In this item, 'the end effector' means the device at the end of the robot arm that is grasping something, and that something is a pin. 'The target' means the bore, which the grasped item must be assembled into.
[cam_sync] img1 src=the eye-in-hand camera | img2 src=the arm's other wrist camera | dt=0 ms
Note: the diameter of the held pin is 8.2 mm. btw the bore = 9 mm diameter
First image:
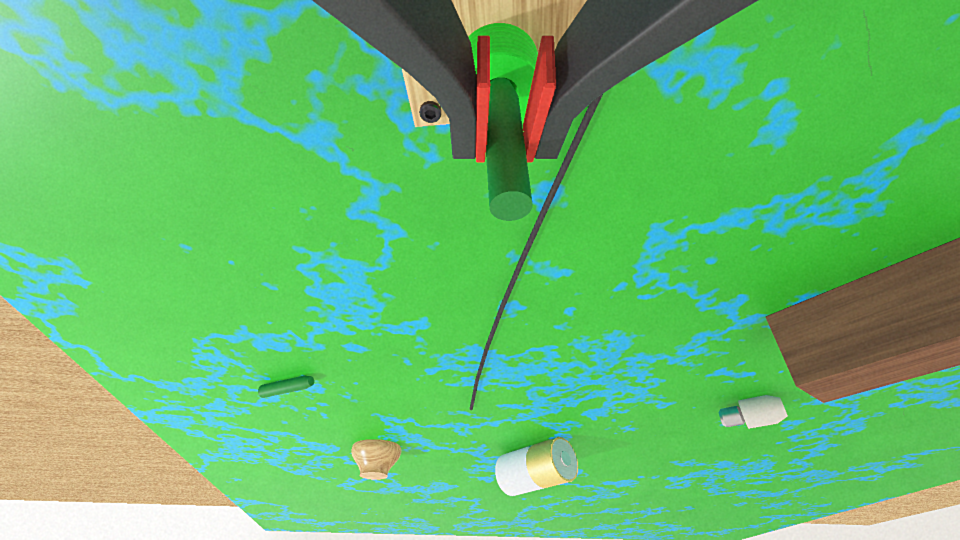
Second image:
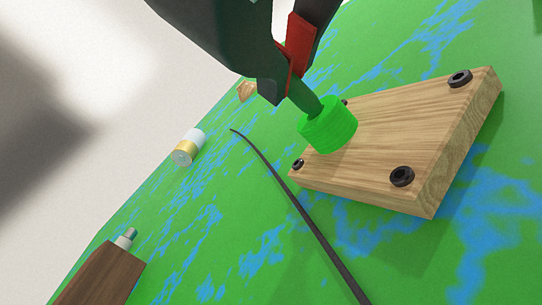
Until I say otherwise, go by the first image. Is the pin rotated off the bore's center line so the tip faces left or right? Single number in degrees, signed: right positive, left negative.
-1
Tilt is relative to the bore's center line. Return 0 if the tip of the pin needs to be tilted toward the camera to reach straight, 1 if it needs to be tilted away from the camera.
1
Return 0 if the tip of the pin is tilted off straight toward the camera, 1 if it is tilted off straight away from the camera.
0
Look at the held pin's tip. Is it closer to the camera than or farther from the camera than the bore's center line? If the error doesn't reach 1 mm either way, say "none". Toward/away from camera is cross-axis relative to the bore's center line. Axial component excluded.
closer
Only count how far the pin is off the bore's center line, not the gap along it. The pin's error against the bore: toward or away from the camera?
Toward
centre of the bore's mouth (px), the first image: x=499, y=94
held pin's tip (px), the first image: x=499, y=88
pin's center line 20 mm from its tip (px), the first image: x=505, y=145
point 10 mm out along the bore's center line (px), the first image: x=501, y=120
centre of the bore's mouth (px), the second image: x=315, y=112
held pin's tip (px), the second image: x=317, y=111
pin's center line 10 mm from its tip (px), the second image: x=299, y=94
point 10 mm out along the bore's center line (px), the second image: x=299, y=94
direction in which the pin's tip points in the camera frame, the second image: [0.72, 0.63, 0.28]
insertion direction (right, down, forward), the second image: [0.70, 0.65, 0.31]
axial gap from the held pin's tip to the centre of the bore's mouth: 0.3 mm
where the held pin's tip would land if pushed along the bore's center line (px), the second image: x=317, y=112
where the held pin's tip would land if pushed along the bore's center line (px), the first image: x=499, y=87
